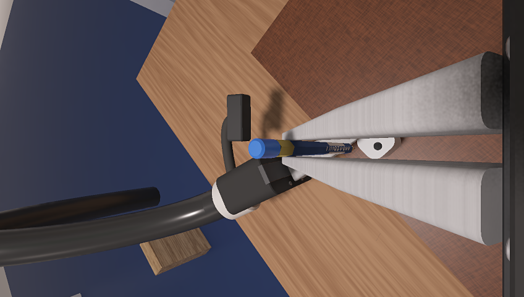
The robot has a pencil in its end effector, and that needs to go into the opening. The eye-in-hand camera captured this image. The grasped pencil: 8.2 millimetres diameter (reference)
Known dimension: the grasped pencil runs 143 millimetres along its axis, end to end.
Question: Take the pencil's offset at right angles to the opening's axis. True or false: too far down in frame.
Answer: True
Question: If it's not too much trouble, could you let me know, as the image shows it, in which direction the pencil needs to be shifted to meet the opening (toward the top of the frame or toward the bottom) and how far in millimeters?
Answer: Toward the top of the frame, 3 mm
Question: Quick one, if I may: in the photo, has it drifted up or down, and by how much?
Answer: Down, 3 mm
